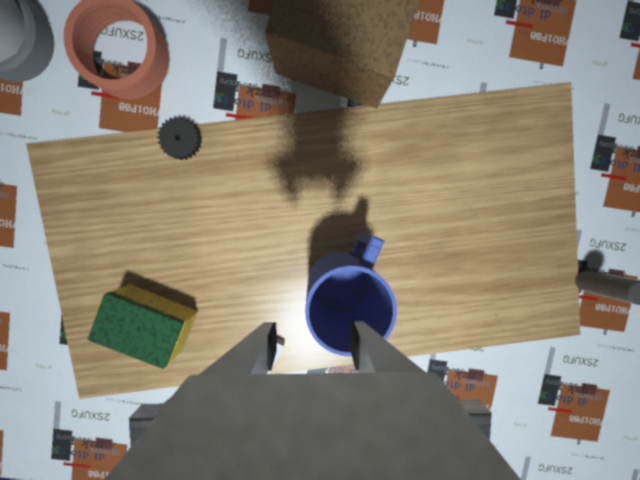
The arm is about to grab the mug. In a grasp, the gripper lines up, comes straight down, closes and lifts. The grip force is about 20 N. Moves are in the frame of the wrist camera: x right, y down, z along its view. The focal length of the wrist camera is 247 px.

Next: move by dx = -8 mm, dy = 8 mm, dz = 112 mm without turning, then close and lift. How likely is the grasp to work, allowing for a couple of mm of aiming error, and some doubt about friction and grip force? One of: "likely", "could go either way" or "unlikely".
likely

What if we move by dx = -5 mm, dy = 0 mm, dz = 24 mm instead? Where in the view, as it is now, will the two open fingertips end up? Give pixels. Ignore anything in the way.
(275, 321) and (337, 321)

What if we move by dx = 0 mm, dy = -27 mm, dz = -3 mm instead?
(275, 286) and (351, 286)

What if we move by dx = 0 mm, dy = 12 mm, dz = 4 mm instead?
(278, 354) and (349, 353)

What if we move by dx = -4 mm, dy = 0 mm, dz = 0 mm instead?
(269, 336) and (343, 336)

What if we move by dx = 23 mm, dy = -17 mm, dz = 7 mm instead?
(319, 301) and (388, 301)

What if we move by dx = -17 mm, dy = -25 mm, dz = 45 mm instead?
(263, 277) and (318, 277)

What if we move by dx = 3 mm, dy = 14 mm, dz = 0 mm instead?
(283, 363) and (356, 362)

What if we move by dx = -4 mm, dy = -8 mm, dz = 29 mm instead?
(277, 307) and (337, 307)
